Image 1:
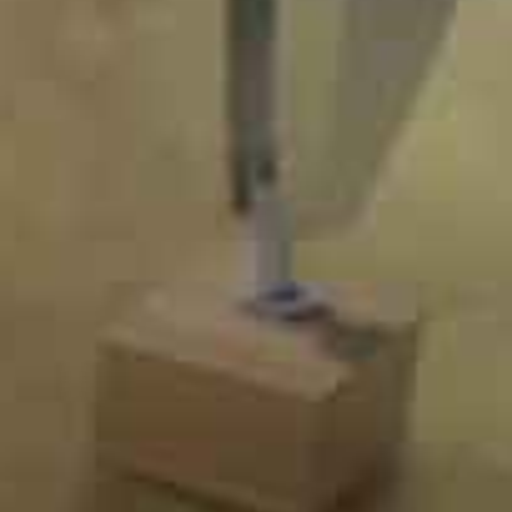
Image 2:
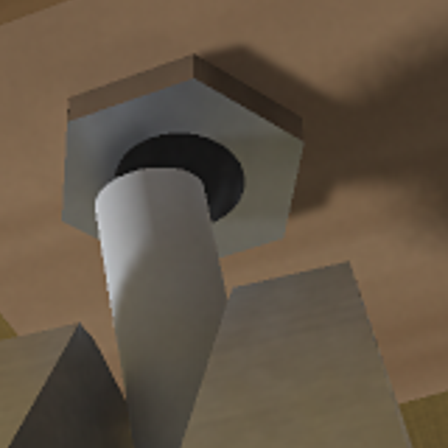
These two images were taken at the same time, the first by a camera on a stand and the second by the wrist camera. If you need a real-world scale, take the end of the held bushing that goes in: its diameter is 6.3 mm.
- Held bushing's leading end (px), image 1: (268, 280)
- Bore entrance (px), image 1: (277, 290)
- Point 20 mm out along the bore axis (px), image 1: (290, 169)
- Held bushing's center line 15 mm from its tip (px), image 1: (272, 204)
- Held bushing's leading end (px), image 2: (150, 199)
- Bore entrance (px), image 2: (179, 182)
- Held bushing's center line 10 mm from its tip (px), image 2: (178, 354)
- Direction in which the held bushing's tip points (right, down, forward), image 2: [-0.19, -0.84, 0.51]
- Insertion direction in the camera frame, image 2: [-0.02, -0.71, 0.70]
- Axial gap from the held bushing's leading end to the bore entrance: 1 mm
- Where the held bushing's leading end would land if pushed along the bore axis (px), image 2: (150, 187)
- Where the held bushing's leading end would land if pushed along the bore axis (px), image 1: (268, 287)
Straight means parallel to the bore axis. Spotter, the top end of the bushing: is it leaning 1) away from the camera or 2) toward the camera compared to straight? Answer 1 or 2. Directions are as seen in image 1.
2
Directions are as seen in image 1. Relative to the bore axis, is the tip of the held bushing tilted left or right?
Right
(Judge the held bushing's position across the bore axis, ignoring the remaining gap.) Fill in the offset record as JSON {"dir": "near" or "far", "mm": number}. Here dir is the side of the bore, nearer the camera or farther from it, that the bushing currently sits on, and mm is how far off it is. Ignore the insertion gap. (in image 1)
{"dir": "far", "mm": 1}
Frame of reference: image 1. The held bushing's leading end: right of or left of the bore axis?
Left
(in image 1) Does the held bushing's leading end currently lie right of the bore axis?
No
